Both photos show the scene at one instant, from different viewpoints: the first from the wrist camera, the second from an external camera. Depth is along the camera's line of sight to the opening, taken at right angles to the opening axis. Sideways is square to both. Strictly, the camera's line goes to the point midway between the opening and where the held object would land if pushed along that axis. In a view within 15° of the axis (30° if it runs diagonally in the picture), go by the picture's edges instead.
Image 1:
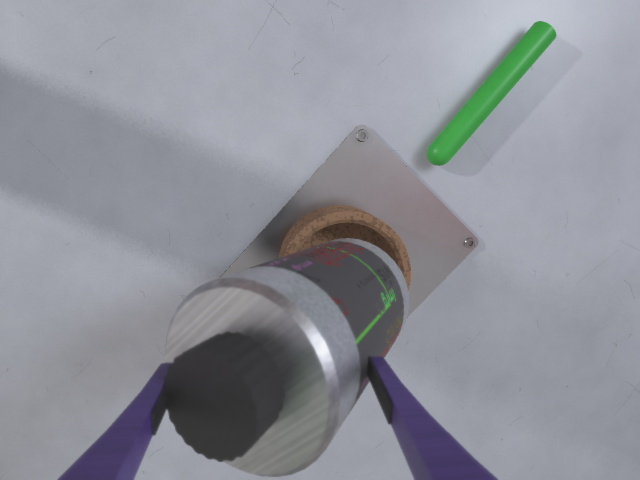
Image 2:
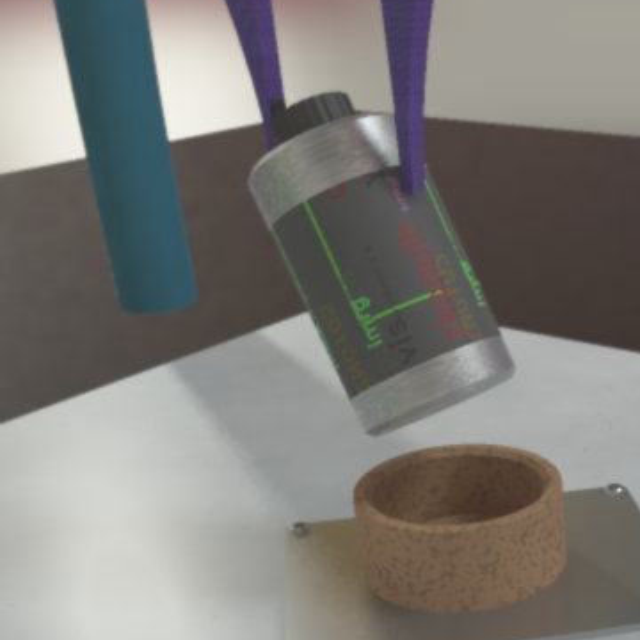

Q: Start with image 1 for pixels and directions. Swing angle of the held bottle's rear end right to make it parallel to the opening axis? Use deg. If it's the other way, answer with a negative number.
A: 24
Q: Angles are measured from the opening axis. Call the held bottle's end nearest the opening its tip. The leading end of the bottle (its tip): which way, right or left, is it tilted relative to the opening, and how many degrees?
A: Right, 24°
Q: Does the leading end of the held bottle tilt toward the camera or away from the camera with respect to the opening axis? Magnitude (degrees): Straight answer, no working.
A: 19° away
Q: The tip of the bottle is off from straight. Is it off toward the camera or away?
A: away
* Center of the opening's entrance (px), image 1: (346, 278)
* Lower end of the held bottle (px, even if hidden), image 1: (350, 295)
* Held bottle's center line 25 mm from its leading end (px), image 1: (330, 311)
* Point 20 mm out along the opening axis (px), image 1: (353, 290)
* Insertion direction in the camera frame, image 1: [-0.09, -0.20, 0.98]
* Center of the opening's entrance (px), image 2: (458, 484)
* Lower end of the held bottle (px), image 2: (444, 406)
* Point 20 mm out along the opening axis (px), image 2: (452, 428)
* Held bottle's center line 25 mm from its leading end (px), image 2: (410, 334)
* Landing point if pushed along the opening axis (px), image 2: (451, 482)
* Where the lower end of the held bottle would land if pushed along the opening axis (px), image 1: (341, 278)
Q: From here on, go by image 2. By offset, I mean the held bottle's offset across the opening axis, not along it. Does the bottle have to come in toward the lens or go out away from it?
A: in
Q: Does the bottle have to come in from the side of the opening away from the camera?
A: Yes
